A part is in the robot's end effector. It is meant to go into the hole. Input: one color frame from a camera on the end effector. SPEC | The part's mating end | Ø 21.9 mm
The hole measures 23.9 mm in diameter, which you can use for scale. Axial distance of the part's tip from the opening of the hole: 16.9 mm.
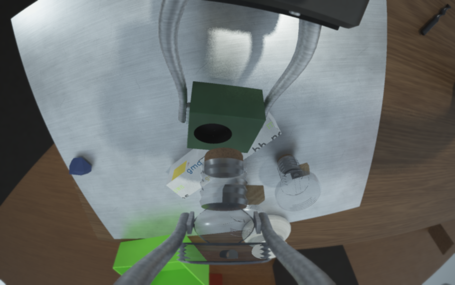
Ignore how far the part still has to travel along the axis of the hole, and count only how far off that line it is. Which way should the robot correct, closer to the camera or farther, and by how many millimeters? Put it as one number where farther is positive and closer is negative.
+4.7 mm
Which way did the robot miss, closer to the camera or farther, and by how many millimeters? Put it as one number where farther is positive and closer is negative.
-4.7 mm
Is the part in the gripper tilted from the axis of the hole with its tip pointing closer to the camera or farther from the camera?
Closer
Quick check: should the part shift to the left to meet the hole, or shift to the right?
It should shift to the left.
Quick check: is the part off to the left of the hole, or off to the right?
It's off to the right.
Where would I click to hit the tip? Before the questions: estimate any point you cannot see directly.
[223, 155]
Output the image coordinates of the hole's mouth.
[212, 134]
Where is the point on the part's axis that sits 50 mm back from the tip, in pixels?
[224, 245]
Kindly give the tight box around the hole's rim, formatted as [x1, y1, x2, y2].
[193, 123, 232, 143]
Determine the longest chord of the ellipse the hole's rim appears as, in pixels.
38 px
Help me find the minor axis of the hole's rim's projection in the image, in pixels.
20 px
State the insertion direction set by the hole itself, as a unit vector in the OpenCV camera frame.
[-0.01, -0.87, 0.50]
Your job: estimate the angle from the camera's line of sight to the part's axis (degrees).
66 degrees
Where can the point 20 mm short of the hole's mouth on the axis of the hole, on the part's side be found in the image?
[212, 163]
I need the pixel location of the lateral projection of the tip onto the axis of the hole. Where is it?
[212, 158]
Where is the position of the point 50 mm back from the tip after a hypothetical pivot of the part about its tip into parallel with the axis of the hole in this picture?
[223, 245]
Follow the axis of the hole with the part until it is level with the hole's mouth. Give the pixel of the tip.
[223, 130]
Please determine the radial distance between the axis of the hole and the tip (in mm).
8.2 mm
